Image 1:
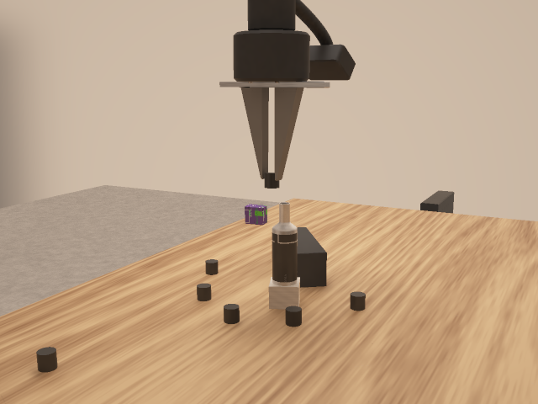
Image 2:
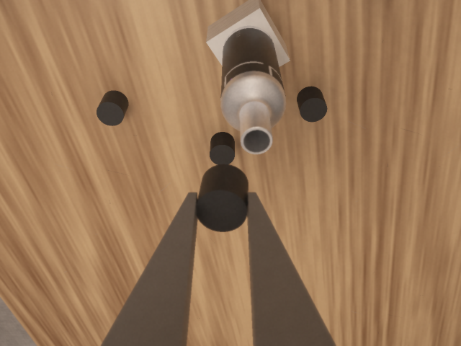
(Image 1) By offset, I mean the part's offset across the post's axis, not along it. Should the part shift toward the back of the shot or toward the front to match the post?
Toward the front

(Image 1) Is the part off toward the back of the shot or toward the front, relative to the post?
Toward the back

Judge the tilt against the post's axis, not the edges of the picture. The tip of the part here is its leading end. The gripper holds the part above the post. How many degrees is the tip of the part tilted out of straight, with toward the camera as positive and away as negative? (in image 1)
+6°

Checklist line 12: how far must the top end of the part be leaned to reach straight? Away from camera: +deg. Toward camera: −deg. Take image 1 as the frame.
-6°

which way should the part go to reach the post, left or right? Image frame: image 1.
right

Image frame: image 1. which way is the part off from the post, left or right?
left

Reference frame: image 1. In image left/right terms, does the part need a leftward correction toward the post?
No
